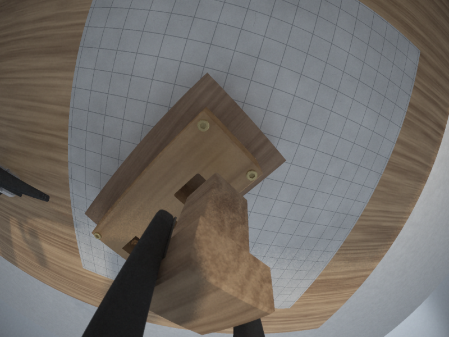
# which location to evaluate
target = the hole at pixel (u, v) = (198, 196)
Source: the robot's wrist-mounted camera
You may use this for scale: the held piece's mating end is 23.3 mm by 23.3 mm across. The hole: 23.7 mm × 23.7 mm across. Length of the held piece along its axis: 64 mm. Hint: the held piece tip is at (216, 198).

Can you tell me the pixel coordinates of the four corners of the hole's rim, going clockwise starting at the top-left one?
(173, 195), (198, 172), (224, 196), (198, 216)

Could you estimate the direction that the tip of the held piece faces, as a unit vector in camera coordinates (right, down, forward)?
[0.07, -0.38, 0.92]

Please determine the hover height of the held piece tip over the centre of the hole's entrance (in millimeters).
22.4 mm

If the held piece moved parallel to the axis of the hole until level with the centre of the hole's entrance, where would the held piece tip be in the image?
(217, 180)

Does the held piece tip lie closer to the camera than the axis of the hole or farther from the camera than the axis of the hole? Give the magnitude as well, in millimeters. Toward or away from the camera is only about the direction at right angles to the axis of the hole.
closer, 12.8 mm

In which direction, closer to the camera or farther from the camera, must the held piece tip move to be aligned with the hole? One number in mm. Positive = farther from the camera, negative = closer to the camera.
12.8

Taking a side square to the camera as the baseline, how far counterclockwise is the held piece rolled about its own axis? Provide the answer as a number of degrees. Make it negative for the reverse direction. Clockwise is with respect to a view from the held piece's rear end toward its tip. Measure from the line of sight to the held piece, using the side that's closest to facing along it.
-36

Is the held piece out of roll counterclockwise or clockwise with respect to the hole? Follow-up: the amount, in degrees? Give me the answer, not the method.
counterclockwise, 2°

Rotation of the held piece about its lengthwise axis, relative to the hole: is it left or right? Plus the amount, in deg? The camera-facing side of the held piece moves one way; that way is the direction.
left, 2°

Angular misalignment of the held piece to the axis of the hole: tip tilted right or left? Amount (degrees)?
right, 5°

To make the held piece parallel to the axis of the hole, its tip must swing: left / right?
left

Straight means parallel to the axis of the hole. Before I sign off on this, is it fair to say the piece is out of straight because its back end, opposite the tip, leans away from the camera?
Yes

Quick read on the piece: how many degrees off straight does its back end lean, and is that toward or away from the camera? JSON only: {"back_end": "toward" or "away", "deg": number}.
{"back_end": "away", "deg": 2}

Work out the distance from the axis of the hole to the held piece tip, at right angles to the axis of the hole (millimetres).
16.8 mm
